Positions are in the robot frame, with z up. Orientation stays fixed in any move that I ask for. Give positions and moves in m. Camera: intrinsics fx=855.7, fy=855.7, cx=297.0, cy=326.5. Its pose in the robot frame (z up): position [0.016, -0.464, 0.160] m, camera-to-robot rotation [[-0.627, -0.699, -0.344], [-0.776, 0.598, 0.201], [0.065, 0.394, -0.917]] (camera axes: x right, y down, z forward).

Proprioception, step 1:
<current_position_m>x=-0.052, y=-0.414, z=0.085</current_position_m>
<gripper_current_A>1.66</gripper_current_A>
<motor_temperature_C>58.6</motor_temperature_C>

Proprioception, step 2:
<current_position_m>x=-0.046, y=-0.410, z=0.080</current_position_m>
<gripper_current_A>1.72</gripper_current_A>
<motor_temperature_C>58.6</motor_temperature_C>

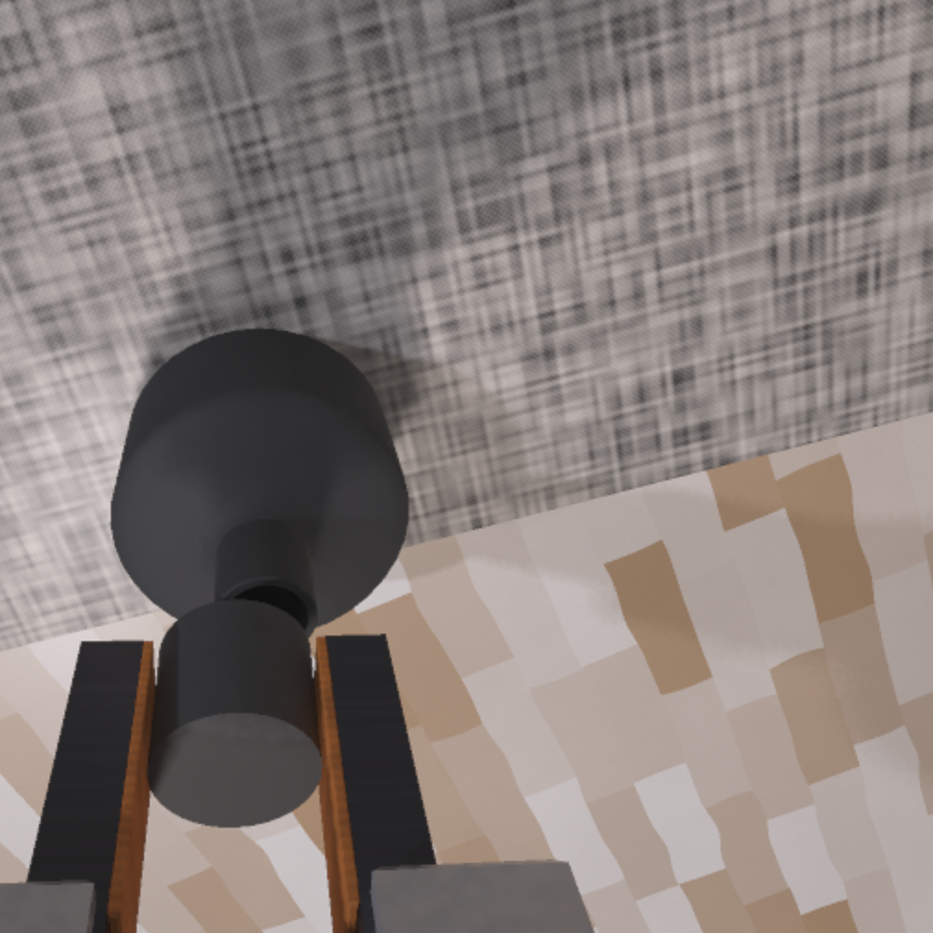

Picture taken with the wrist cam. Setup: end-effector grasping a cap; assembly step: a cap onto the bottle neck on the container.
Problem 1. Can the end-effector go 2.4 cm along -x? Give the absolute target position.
x=-0.070, y=-0.410, z=0.080
